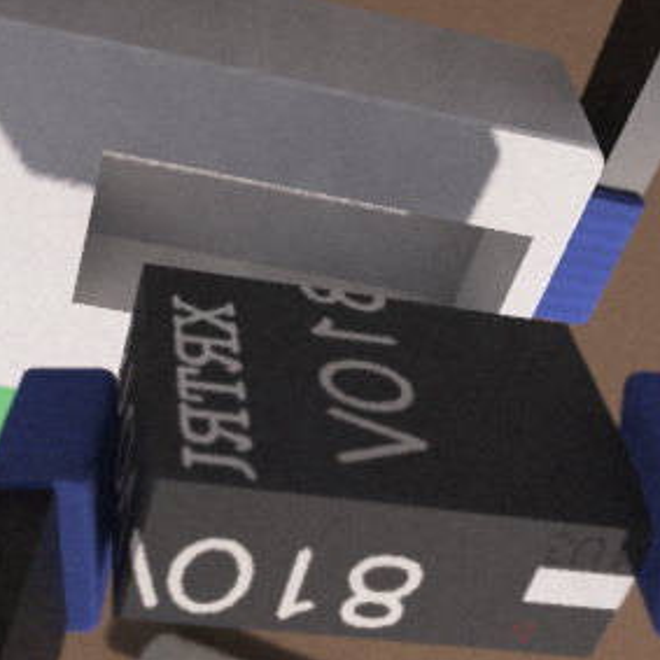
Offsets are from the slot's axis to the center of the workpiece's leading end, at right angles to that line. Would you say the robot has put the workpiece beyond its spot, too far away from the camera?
Yes
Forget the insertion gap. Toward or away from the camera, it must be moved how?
Toward the camera
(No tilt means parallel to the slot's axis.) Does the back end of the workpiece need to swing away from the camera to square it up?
Yes
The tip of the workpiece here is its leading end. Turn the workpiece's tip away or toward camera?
toward
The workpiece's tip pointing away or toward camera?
away
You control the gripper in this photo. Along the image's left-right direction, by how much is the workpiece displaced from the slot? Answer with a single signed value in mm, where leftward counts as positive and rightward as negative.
-3.0 mm
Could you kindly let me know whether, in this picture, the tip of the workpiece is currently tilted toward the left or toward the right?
The tip is tilted toward the left.
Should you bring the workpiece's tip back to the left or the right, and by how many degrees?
The right, 5°
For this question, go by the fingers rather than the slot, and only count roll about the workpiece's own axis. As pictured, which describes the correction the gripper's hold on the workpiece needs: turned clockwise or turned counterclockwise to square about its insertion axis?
It needs to be turned counterclockwise.
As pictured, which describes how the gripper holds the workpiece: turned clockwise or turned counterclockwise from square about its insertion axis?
It's held turned clockwise from square.
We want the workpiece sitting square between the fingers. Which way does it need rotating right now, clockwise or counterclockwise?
It needs rotating counterclockwise, by 14°.
